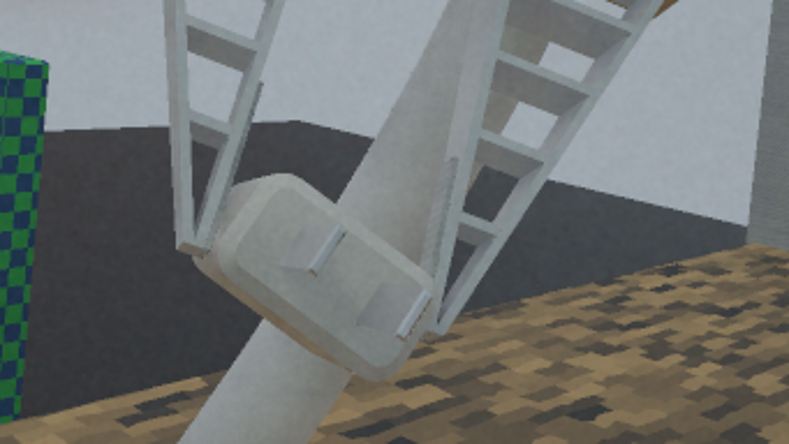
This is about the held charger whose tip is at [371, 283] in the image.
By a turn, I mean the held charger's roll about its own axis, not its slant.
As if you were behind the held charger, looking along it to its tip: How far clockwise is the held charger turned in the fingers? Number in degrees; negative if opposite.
-16
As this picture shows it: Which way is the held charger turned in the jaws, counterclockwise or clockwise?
clockwise
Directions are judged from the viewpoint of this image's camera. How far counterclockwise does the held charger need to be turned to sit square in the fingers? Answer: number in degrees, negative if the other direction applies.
16
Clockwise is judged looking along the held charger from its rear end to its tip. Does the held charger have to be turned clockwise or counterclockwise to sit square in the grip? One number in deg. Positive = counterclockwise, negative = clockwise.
-16
